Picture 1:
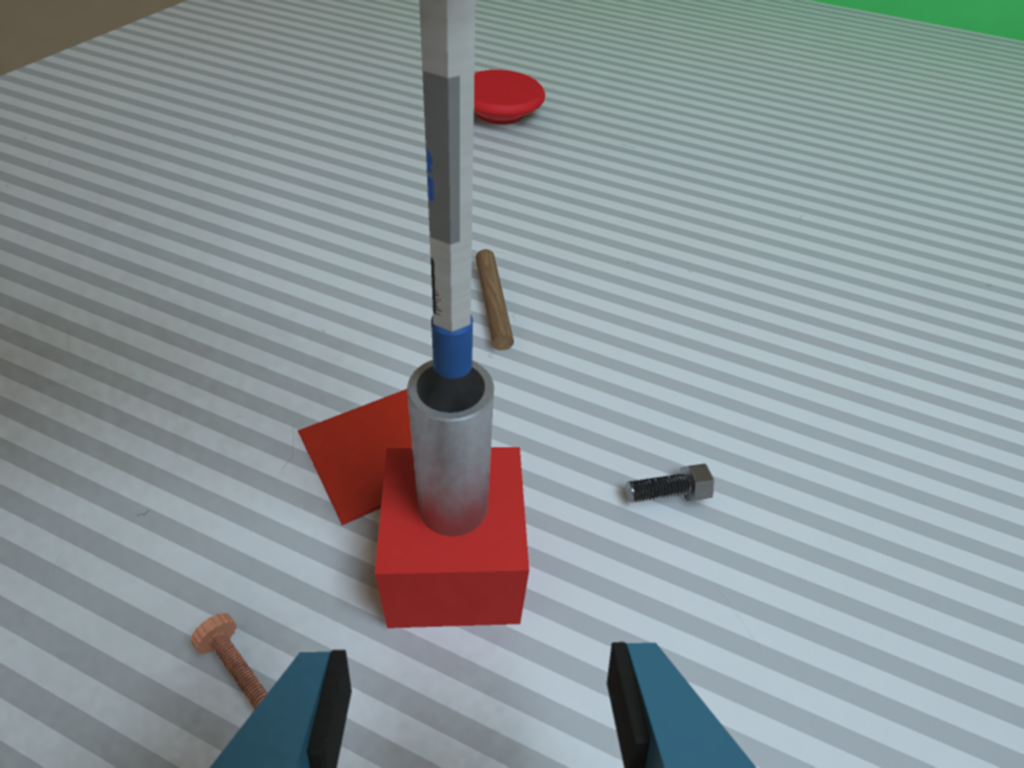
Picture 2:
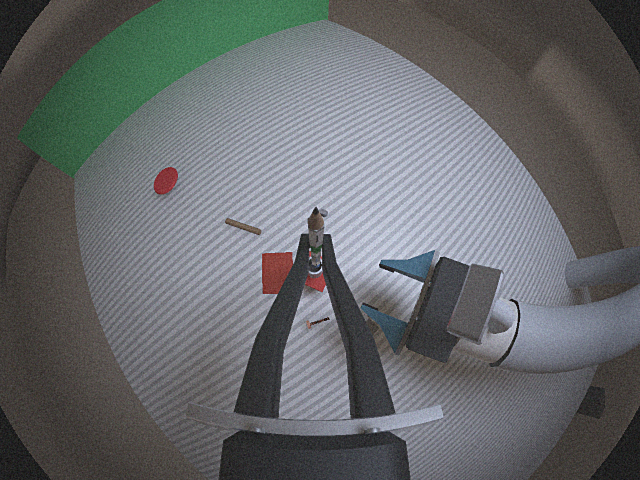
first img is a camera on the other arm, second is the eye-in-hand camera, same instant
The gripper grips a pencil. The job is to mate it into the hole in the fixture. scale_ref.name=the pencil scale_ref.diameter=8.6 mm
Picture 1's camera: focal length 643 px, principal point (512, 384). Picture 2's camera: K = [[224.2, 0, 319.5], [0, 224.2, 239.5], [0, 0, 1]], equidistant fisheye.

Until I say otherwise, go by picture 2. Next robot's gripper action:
It's lined up and straight, so push it straight in.
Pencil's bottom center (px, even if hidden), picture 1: (452, 367)
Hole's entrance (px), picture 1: (450, 386)
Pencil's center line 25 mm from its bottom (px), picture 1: (451, 276)
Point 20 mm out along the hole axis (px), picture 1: (449, 321)
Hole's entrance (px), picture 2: (314, 265)
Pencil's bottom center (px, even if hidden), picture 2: (315, 264)
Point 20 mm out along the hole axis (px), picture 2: (314, 262)
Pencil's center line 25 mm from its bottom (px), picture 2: (315, 260)
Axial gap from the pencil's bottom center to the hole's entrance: 7.8 mm
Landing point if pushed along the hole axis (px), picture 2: (315, 265)
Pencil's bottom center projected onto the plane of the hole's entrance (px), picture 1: (453, 390)
